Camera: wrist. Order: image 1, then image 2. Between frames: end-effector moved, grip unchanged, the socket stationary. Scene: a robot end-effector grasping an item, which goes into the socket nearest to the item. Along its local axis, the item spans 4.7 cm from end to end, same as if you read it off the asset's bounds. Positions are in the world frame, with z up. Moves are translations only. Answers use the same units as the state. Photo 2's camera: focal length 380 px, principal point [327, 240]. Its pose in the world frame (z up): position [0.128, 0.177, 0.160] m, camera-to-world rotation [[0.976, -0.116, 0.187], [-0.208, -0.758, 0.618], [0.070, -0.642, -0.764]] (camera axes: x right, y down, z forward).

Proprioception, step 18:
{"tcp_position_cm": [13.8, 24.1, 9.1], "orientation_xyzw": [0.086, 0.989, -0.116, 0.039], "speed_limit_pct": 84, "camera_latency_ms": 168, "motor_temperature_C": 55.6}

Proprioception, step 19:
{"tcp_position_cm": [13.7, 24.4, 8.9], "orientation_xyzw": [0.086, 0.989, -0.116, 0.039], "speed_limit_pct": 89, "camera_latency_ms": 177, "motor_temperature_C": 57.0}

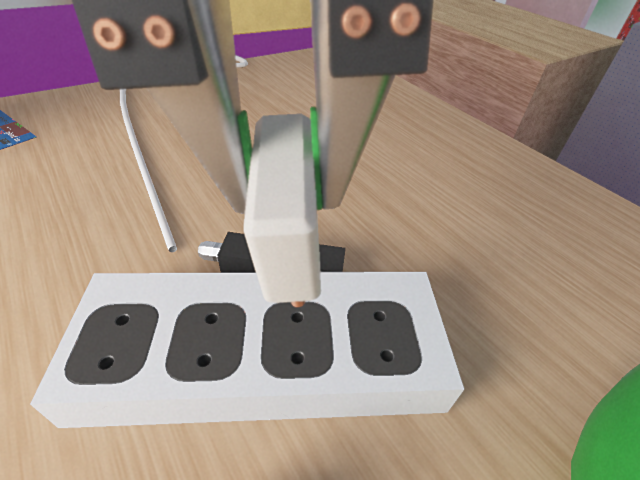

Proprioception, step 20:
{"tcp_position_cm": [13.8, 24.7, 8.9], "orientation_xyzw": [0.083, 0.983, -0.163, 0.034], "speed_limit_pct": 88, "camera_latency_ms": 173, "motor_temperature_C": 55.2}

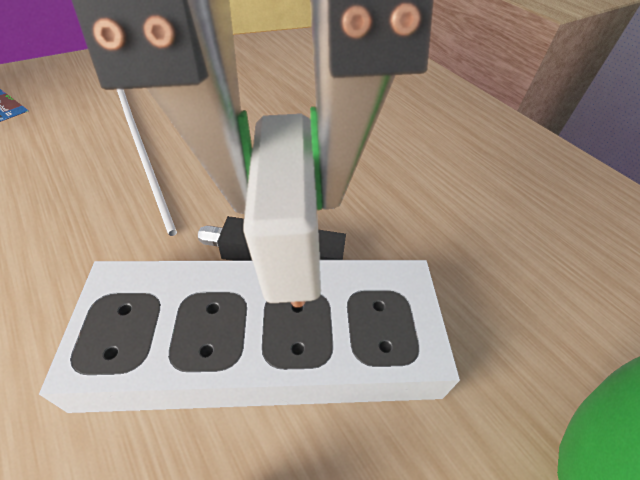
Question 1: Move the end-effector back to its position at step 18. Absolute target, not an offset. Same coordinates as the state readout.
[13.8, 24.1, 9.1]
